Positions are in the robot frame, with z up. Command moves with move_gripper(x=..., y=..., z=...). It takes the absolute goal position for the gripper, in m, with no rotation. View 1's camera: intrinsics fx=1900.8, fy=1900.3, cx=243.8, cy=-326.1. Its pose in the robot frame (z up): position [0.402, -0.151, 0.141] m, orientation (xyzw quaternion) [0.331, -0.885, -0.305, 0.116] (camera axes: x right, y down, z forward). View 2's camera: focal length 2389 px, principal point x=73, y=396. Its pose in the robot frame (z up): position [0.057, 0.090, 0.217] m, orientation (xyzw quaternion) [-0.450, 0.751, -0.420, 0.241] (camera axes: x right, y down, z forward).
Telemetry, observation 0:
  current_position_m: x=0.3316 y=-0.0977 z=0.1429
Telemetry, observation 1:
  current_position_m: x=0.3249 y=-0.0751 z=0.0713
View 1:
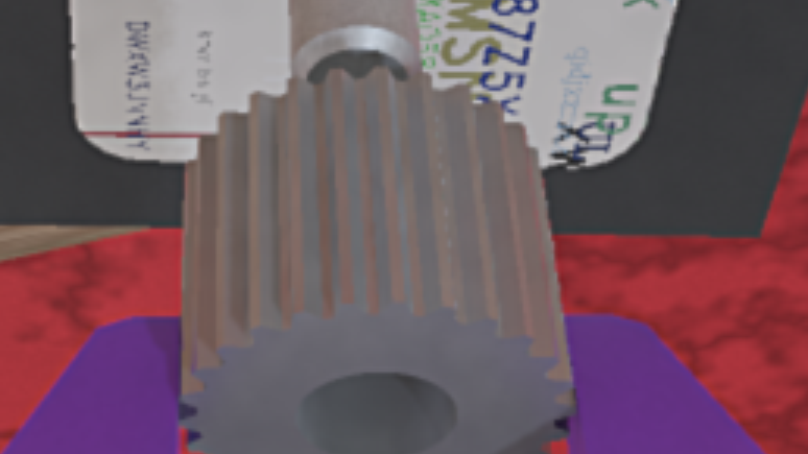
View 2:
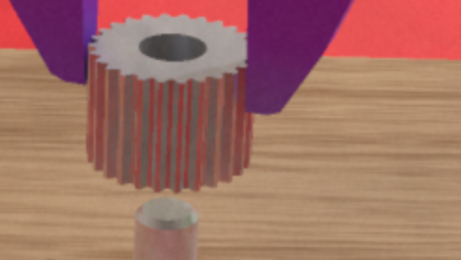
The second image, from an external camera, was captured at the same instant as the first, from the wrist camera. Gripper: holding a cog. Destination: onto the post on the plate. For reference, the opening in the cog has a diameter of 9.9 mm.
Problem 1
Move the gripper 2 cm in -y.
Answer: move_gripper(x=0.3249, y=-0.0951, z=0.0713)

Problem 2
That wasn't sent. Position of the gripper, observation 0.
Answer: x=0.3316 y=-0.0977 z=0.1429
